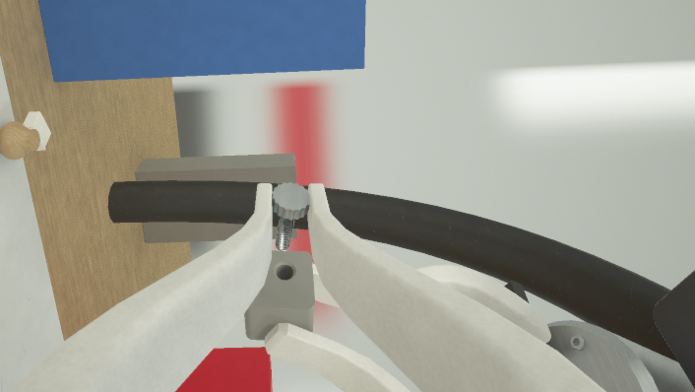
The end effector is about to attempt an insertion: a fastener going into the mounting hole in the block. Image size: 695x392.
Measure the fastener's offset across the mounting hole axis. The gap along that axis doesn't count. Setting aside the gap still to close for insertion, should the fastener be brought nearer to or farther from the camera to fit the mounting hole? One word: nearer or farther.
farther
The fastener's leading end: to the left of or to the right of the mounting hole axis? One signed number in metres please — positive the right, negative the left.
-0.001
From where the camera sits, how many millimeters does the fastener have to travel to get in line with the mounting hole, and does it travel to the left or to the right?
1 mm, to the right
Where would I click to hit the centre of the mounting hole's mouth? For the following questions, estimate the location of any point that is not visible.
[284, 270]
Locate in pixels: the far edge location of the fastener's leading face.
[282, 239]
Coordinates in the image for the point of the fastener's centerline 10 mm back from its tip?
[287, 220]
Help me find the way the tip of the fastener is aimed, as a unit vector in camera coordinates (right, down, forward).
[-0.10, 0.80, 0.59]
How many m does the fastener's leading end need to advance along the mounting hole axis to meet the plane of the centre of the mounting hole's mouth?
0.012 m
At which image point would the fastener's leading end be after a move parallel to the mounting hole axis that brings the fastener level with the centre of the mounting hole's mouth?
[282, 273]
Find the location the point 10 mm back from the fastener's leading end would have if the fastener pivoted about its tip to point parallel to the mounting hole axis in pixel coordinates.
[282, 220]
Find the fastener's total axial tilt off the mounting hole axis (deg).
7.0
